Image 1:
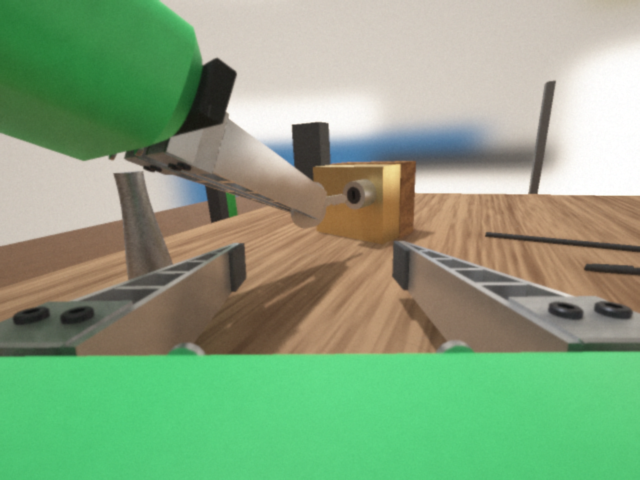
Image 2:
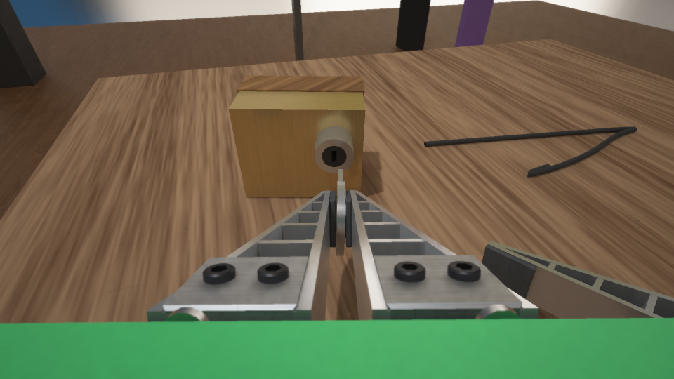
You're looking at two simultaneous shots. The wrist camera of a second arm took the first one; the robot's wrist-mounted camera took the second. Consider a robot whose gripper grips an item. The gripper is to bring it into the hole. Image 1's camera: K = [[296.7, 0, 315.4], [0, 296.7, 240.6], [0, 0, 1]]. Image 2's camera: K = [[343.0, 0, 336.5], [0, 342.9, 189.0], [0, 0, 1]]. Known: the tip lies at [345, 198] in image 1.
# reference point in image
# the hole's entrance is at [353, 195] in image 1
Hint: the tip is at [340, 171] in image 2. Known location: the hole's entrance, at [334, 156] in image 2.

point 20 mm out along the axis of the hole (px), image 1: [334, 199]
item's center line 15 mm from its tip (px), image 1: [330, 201]
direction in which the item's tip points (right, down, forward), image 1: [0.70, -0.21, 0.68]
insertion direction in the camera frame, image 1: [0.70, -0.24, 0.67]
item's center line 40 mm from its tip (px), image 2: [340, 230]
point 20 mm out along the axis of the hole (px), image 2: [333, 180]
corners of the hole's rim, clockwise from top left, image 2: [331, 150], [336, 150], [336, 162], [331, 162]
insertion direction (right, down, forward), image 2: [0.00, -0.61, 0.79]
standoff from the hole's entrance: 12.5 mm
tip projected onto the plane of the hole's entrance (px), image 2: [340, 156]
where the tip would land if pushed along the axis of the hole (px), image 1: [357, 195]

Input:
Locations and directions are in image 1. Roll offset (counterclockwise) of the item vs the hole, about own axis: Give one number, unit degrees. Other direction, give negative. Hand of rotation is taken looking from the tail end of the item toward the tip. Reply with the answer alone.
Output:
-1

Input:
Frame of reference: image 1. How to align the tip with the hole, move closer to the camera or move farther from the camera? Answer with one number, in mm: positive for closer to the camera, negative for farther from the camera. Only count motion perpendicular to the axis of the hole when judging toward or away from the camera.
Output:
-2.9

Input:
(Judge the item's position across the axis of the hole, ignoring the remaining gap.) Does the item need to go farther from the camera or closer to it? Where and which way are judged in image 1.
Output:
Farther from the camera, by 2.9 mm.

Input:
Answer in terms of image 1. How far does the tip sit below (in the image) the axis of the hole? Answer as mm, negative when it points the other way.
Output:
0.7

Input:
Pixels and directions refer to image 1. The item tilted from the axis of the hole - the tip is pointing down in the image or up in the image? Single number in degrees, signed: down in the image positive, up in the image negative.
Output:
2

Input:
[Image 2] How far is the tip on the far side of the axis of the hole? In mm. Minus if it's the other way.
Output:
0.0

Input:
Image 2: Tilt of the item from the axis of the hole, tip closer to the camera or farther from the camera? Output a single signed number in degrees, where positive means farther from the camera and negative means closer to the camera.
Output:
2

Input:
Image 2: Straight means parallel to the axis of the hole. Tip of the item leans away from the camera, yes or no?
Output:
Yes
